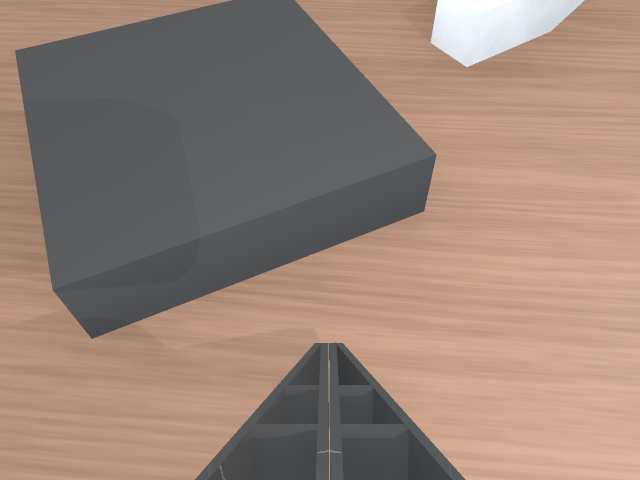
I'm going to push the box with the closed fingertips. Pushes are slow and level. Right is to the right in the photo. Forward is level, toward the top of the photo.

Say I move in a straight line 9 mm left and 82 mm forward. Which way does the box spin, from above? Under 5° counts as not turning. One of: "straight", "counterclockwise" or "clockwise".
counterclockwise
